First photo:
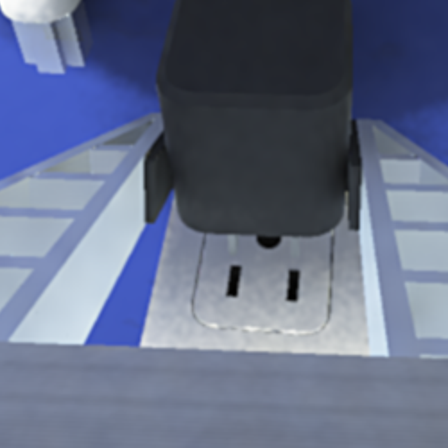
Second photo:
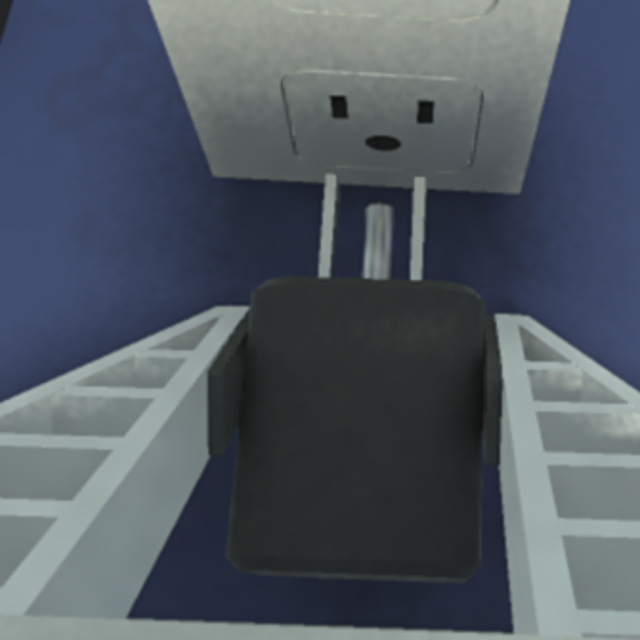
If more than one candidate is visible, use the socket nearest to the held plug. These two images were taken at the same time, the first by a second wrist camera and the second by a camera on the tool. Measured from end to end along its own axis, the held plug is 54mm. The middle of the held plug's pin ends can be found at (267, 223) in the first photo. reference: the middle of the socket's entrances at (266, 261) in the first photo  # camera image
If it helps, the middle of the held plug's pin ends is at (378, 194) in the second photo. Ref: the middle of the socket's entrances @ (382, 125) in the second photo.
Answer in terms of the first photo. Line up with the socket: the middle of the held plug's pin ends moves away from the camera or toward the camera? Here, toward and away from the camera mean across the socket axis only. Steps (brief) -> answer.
The first photo: tip at (267, 223), socket at (266, 261)
The second photo: tip at (378, 194), socket at (382, 125)
Let g be the gap along the axis, d the offset away from the first photo's camera, and s the offset to the right in the first photo
s ≈ 0.4 mm
In the first photo it looks 7.8 mm out along the axis: 0.49 g + 0.87 d = 7.8
In the second photo it looks 10.3 mm out along the axis: 0.89 g + 0.45 d + 0.08 s = 10.3
Solving: g = 9.8 mm, d = 3.5 mm
So: toward

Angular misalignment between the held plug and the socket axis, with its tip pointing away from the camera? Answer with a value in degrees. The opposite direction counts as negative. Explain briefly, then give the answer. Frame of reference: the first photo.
Tip at (267, 223)
50 mm back along its center line: (259, 49)
If it were straight, that would be at (263, 60)
The difference has a component of 11.6 px away from the camera
At about 4.23 px/mm, that's 11.6 / 4.23 = 2.7 mm
Its tail end leans asin(2.7 / 50) = 3° that way, so its tip points toward the camera
So: -3

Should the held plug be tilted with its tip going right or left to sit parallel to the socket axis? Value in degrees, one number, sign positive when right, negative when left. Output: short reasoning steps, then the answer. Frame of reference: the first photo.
Tip at (267, 223)
50 mm back along its center line: (259, 49)
If it were straight, that would be at (263, 60)
The difference has a component of 3.1 px left
At about 5.88 px/mm, that's 3.1 / 5.88 = 0.5 mm
Its tail end leans asin(0.5 / 50) = 1° that way, so its tip points right
So: -1

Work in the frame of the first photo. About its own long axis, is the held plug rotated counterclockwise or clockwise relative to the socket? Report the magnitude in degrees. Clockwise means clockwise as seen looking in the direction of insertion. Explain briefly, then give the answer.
Across its tip, its midline runs from (233, 221) to (300, 224)
Matched to the socket, that would run from (233, 221) to (300, 225)
So it's rolled about 2° counterclockwise
So: 2° counterclockwise
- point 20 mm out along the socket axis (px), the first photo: (264, 210)
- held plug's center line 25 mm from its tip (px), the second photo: (369, 358)
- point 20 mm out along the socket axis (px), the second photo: (373, 248)
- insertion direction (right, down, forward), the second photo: [0.05, -0.91, 0.42]
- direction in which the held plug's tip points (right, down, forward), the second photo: [0.04, -0.93, 0.37]
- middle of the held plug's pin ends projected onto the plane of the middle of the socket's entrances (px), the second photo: (383, 135)
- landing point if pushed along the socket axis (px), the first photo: (267, 247)

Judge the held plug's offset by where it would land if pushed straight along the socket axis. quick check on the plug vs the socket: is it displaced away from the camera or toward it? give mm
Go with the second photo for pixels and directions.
away from the camera, 3.4 mm
